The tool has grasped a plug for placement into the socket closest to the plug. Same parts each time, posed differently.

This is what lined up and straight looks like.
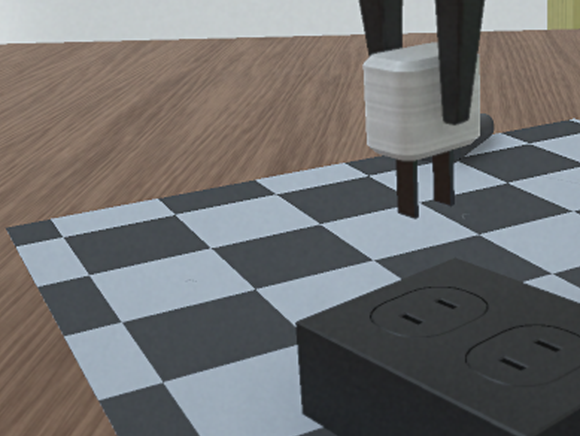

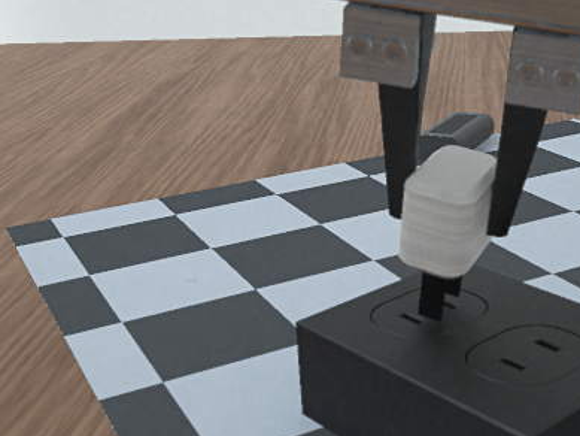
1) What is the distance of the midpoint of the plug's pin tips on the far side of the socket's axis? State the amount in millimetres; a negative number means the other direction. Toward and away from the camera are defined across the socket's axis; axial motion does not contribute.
0.2
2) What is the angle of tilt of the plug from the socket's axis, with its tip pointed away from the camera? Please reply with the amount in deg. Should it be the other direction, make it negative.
10
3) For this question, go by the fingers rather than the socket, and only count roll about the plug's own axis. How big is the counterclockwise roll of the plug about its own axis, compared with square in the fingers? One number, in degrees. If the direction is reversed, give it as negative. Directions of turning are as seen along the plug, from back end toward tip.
-12
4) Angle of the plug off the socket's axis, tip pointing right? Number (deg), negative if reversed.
-7

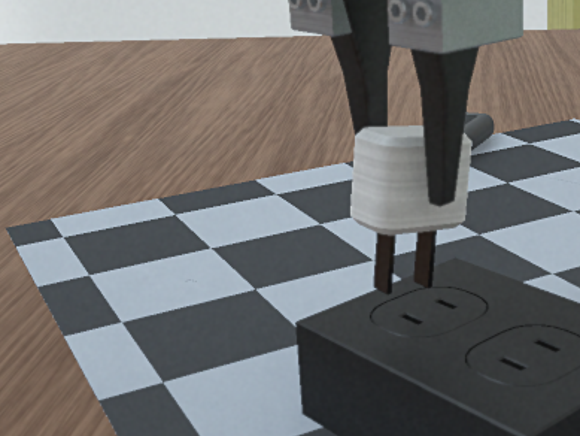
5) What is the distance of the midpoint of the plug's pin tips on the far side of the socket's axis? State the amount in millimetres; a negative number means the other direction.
-5.5
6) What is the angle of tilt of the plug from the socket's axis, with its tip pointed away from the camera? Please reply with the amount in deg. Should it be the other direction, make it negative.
-6
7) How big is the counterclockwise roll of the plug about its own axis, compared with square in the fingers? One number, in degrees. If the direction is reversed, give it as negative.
-7
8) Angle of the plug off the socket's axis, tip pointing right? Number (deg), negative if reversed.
-6
